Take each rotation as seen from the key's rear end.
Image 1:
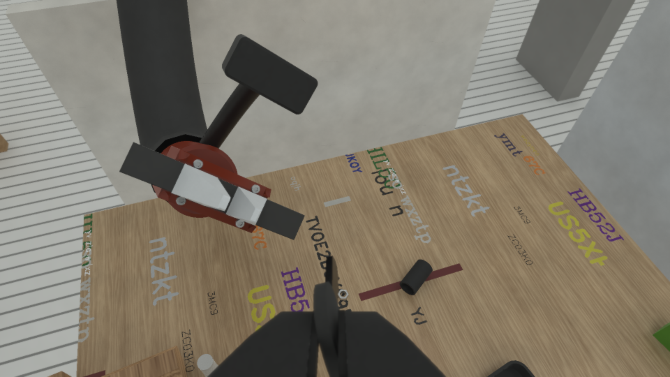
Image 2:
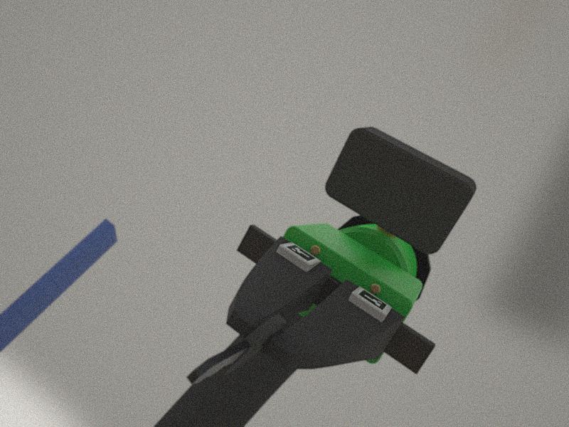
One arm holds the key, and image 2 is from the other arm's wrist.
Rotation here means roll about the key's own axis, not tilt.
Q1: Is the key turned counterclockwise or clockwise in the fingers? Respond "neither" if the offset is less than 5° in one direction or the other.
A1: Counterclockwise
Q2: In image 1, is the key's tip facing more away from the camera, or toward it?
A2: Away
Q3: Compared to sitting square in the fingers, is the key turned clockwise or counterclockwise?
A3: Counterclockwise
